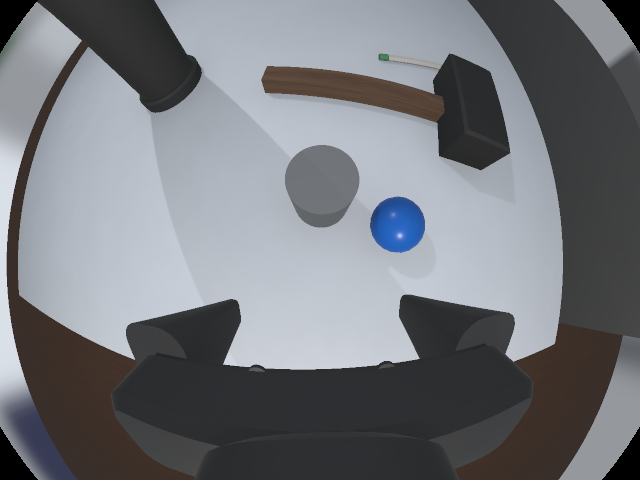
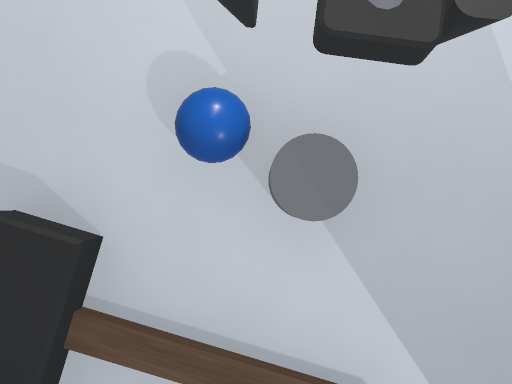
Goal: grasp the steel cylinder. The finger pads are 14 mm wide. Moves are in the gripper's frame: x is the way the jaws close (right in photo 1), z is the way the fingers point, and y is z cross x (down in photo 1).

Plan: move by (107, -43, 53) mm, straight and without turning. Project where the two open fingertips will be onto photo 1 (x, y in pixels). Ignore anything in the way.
(404, 218) and (490, 219)

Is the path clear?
No

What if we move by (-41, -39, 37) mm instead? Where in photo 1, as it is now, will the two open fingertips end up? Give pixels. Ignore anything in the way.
(196, 232) and (320, 228)

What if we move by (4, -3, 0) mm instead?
(245, 307) and (406, 302)
